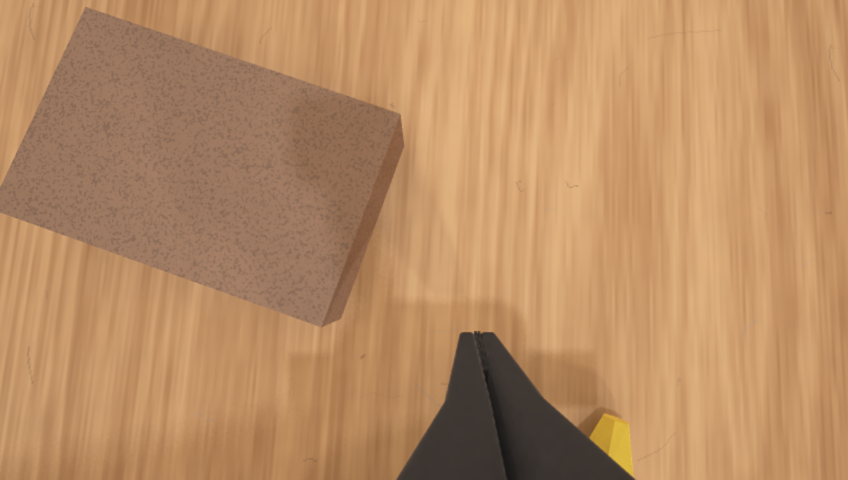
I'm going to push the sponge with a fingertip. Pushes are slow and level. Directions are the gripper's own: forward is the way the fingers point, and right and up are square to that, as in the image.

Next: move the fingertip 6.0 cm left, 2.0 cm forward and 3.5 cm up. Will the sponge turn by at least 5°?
No.
